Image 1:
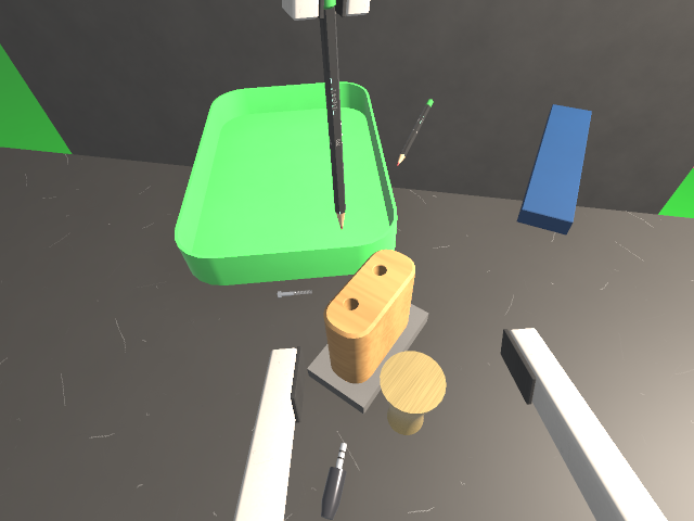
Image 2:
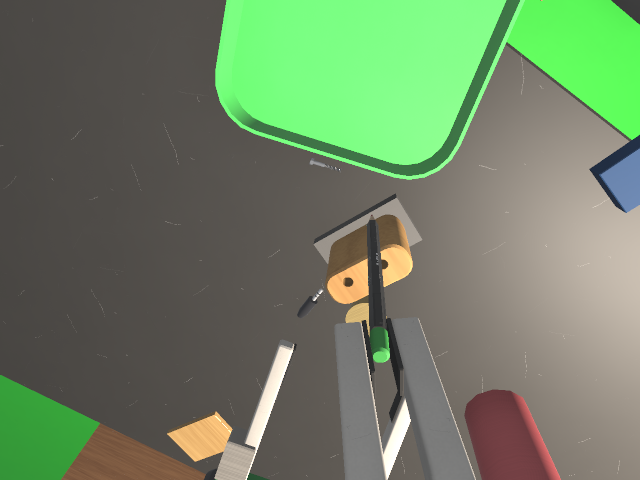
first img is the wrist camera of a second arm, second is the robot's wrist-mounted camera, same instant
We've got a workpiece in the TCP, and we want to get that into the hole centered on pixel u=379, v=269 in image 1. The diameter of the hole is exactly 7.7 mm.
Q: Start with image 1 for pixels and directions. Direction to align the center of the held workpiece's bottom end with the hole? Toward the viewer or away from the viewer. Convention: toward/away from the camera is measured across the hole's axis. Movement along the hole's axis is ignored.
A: toward
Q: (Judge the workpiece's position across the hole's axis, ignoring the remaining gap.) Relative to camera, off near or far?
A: Far
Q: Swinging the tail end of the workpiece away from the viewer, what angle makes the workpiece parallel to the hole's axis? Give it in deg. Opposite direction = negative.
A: 0
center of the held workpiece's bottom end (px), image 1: (341, 229)
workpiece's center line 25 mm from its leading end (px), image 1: (339, 198)
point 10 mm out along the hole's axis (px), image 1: (380, 258)
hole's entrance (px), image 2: (382, 264)
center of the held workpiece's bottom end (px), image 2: (371, 214)
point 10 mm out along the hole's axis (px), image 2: (382, 271)
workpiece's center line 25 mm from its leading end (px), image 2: (372, 230)
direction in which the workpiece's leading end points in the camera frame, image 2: [0.09, -0.43, 0.90]
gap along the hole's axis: 2 mm
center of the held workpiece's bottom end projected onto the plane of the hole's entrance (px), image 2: (371, 214)
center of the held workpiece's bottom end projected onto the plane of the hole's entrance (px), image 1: (341, 231)
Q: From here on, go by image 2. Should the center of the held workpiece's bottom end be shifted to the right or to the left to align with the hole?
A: right
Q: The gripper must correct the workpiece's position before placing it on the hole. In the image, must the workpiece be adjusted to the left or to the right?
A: To the right
